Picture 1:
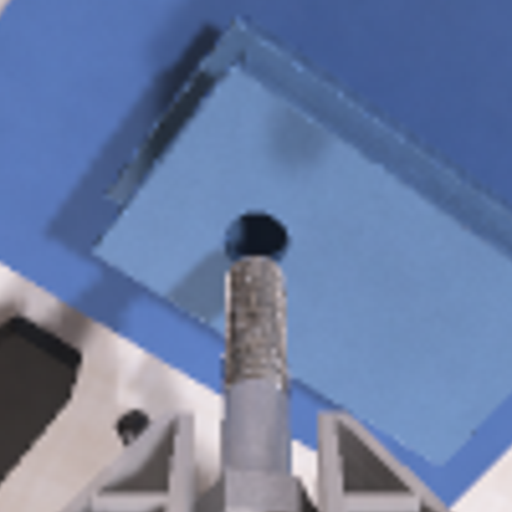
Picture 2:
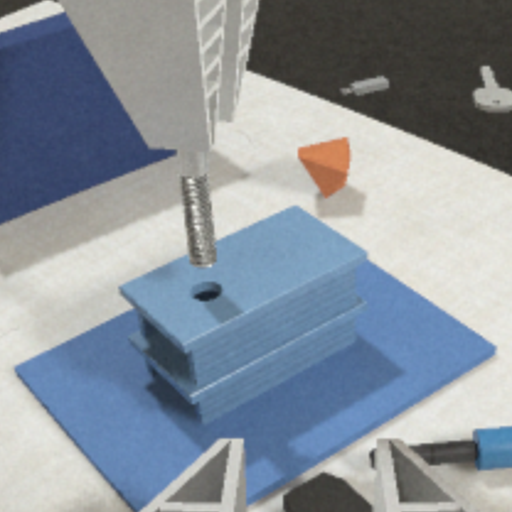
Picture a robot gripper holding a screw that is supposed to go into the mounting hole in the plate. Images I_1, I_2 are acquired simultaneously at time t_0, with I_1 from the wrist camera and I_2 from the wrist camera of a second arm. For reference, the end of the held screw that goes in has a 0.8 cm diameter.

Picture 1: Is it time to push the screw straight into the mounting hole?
Yes. It's lined up and straight, so guide it straight in.
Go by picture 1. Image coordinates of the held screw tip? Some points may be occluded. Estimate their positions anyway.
(255, 280)
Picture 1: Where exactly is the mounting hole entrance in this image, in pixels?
(256, 241)
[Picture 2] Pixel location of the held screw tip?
(203, 260)
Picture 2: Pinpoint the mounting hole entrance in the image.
(206, 291)
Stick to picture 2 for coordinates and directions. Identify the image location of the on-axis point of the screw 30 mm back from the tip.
(193, 168)
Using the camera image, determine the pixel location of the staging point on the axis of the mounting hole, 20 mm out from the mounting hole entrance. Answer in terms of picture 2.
(199, 233)
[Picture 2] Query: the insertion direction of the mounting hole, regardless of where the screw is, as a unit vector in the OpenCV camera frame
[0.03, 0.75, 0.66]
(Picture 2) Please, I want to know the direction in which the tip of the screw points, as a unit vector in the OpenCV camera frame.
[0.03, 0.75, 0.66]
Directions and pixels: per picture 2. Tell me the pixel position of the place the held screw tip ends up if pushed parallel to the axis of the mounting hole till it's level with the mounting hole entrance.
(206, 291)
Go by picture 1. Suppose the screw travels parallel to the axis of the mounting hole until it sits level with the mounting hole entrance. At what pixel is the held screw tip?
(255, 243)
